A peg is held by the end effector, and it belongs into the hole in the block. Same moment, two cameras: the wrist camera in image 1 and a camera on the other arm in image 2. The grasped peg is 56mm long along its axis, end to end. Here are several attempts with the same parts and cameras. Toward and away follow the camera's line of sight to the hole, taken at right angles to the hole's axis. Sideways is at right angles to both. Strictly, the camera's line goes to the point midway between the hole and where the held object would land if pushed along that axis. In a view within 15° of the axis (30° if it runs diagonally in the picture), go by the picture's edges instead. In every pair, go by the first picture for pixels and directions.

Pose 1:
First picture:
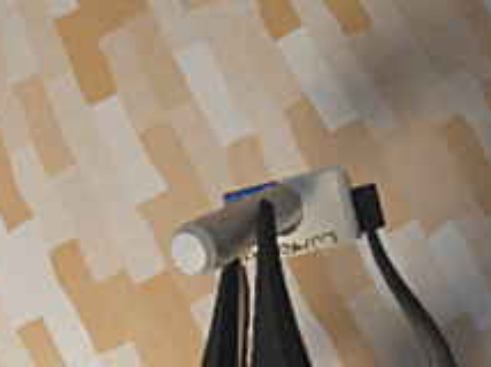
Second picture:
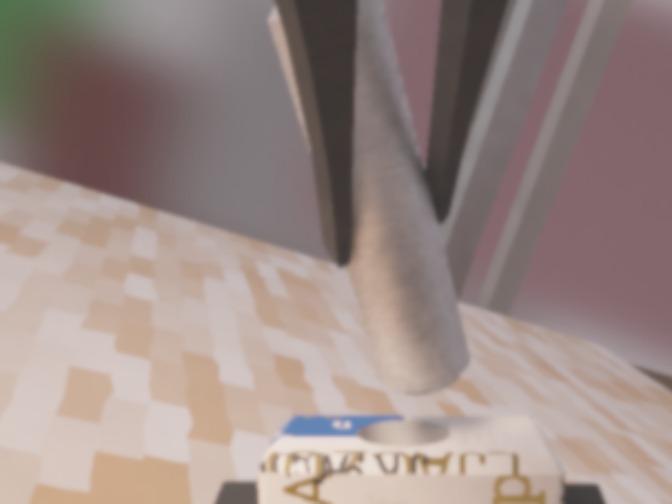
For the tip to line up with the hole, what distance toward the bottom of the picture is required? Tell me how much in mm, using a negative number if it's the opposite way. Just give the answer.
4
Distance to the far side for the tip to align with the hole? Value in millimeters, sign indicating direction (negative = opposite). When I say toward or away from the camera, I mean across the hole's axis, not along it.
2
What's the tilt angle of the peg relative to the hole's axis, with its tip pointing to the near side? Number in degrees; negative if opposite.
7
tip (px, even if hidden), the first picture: (285, 203)
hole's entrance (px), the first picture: (281, 215)
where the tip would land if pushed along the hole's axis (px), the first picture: (291, 204)

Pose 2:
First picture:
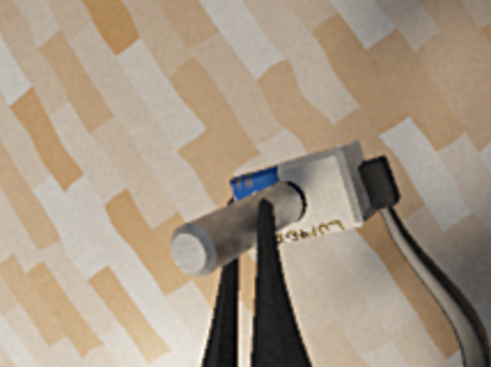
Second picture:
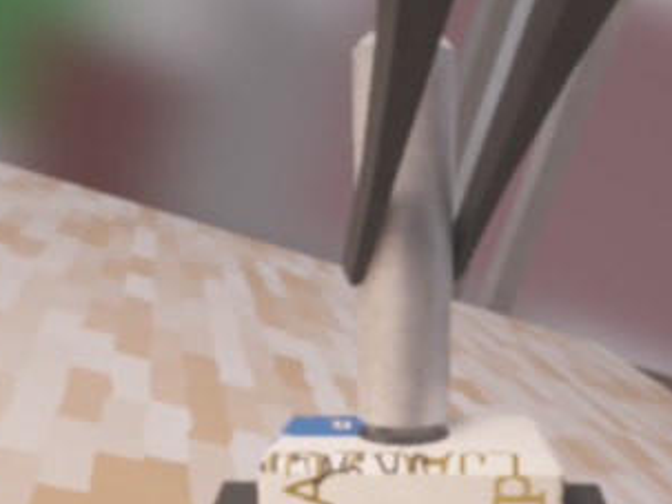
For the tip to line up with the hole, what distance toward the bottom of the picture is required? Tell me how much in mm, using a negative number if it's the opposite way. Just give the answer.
0
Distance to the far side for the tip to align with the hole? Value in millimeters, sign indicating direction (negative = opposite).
0
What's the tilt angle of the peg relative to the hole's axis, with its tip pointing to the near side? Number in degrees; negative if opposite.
0
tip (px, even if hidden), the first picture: (285, 203)
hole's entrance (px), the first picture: (286, 202)
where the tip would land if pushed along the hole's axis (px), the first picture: (286, 202)

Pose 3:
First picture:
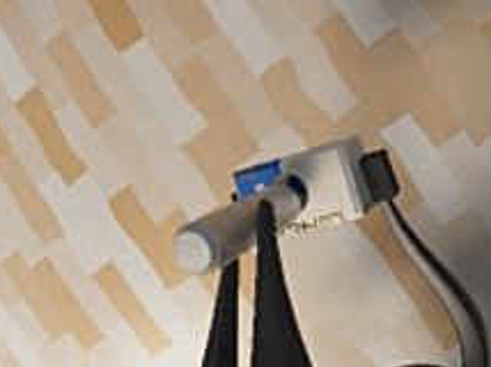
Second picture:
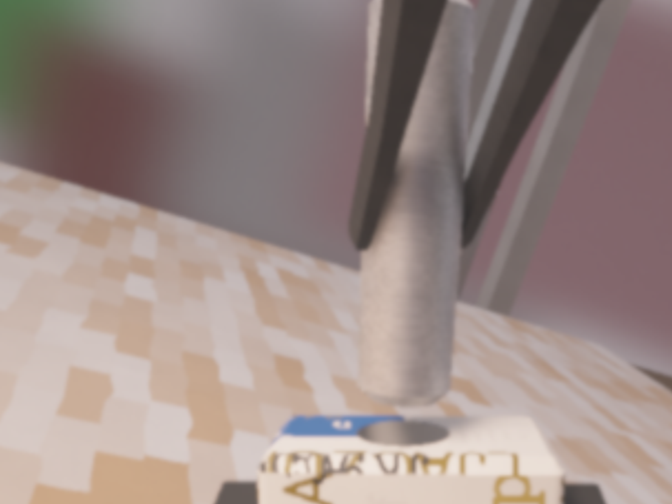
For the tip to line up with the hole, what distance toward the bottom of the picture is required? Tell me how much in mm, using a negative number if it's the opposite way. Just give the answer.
-2
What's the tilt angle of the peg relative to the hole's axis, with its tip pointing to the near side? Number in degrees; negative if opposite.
-2
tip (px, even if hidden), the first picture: (282, 204)
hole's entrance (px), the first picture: (288, 194)
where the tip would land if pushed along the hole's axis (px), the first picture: (290, 199)

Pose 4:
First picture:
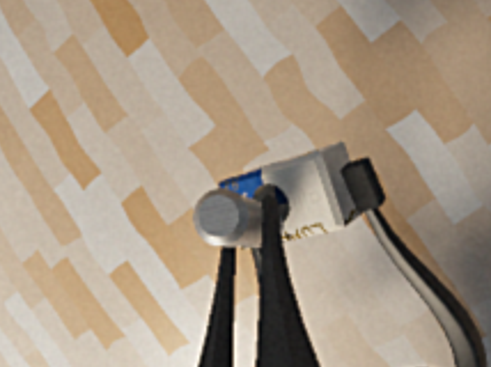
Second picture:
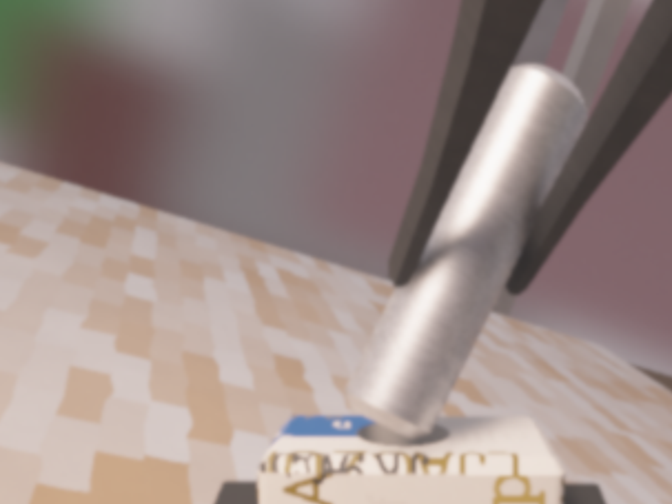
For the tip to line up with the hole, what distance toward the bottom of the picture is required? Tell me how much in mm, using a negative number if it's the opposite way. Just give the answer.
-6
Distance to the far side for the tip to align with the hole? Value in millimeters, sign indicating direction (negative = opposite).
-4
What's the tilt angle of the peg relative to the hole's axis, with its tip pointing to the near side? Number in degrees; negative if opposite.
-29
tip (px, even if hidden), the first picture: (264, 227)
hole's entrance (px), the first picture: (270, 205)
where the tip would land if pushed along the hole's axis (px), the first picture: (269, 224)
